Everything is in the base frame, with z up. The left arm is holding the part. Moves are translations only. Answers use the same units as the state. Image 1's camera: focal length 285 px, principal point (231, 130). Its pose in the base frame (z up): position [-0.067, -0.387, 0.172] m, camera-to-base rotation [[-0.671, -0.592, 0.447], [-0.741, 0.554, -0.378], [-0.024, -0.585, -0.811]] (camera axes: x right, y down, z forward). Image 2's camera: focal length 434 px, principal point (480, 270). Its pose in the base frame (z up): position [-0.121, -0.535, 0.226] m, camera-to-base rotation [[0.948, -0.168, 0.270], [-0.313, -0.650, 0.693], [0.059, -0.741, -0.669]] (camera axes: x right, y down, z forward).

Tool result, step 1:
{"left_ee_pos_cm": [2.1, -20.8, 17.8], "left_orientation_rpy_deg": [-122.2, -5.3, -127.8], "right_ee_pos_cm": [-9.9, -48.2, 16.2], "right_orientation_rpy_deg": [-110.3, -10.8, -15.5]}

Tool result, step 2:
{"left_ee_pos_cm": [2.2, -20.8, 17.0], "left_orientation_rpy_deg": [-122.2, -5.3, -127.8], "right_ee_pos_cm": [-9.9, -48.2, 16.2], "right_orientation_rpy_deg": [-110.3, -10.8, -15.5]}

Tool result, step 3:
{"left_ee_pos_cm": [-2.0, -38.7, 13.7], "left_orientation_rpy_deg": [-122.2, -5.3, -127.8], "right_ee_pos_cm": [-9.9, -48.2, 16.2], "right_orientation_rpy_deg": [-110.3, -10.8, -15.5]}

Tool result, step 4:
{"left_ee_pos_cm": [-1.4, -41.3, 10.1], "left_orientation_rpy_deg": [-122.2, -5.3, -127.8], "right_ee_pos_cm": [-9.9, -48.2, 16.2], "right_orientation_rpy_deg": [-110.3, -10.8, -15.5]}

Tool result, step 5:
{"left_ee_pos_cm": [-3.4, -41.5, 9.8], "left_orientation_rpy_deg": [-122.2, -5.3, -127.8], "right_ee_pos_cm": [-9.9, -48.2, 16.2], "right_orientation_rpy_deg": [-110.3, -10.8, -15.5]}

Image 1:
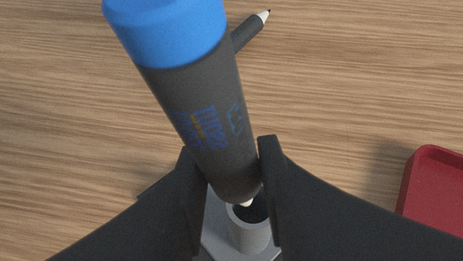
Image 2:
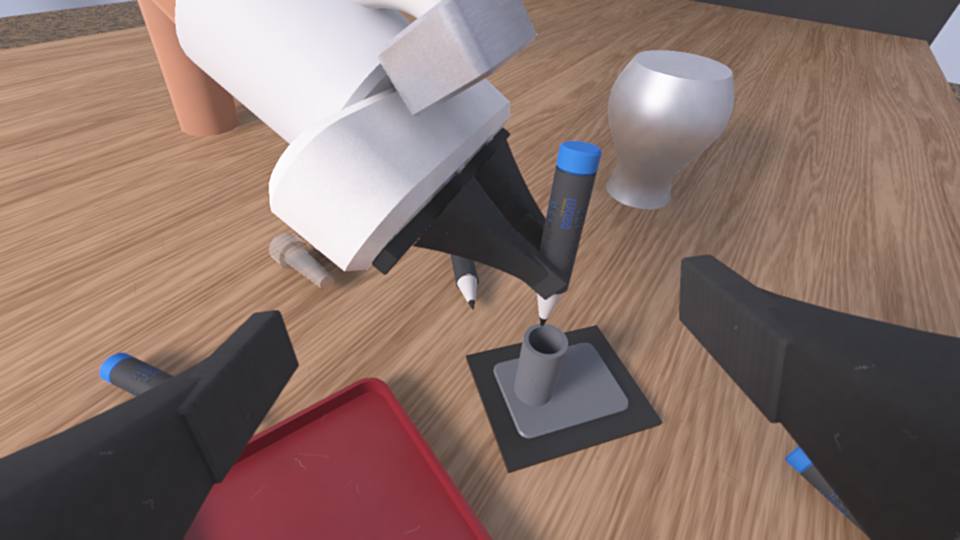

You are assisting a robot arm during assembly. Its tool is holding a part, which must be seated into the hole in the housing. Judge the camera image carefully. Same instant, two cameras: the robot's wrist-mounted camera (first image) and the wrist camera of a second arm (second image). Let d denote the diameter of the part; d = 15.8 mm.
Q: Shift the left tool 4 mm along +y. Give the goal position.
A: [-3.4, -41.1, 9.8]
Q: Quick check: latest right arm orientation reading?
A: [-110.3, -10.8, -15.5]
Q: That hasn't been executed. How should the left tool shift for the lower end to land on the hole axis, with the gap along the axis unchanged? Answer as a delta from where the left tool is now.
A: [0.1, -0.4, 0.0]
